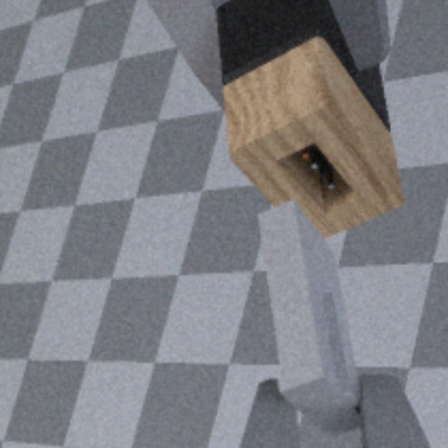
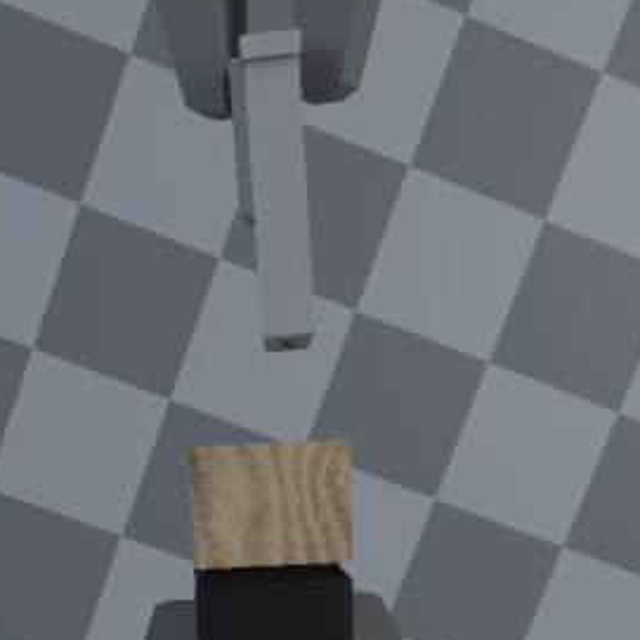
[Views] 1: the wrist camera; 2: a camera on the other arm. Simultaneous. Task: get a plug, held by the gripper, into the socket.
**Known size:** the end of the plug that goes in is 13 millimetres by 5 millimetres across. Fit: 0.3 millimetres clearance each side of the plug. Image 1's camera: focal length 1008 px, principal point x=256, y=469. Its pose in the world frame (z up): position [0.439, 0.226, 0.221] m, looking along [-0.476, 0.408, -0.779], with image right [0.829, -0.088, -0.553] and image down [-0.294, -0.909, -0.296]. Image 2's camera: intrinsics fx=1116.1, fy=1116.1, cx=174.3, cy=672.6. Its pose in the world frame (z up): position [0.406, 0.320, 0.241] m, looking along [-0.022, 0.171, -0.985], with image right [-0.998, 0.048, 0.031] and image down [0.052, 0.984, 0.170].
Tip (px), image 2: x=288, y=344
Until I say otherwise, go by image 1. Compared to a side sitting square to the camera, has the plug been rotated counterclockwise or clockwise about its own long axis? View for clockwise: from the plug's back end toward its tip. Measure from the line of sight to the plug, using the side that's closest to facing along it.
Counterclockwise
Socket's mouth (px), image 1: x=319, y=180
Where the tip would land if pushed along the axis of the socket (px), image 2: x=290, y=443
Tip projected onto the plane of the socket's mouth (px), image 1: x=289, y=173
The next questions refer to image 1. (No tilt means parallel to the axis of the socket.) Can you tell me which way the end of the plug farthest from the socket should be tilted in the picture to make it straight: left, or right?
Left
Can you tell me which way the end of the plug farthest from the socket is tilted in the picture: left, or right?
Right
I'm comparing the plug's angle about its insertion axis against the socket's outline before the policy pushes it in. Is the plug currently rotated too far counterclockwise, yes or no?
No.
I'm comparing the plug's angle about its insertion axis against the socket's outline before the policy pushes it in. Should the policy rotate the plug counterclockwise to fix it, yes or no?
Yes.
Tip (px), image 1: x=296, y=232
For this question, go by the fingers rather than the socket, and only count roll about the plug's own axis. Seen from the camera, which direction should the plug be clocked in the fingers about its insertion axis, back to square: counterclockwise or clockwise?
clockwise
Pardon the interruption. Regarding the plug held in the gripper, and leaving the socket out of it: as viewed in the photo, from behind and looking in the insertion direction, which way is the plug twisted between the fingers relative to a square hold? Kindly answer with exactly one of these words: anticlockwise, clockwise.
anticlockwise
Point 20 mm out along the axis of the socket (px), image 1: x=336, y=302
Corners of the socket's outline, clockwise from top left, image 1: x=277, y=160, x=314, y=142, x=360, y=198, x=324, y=214
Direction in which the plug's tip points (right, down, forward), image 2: [0.08, 0.98, 0.18]
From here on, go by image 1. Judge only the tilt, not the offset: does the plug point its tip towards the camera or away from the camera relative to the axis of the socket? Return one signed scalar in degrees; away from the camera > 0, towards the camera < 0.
0
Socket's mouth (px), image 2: x=262, y=445
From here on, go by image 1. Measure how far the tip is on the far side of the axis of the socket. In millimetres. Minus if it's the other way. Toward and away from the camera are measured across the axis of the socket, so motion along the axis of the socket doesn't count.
-2.2
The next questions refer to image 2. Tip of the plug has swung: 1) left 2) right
2
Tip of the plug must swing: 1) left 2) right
1
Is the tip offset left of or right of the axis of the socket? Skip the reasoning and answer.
Right
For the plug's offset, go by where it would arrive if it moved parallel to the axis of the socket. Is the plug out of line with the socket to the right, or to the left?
right
